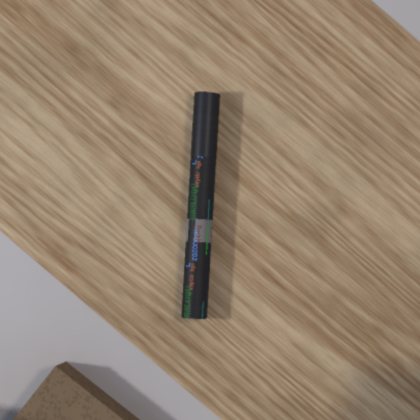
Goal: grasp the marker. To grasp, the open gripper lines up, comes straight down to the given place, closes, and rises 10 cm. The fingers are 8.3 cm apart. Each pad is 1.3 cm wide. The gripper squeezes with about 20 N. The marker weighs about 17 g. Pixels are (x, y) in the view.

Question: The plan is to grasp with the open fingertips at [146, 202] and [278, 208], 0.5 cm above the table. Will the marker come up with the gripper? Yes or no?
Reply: Yes
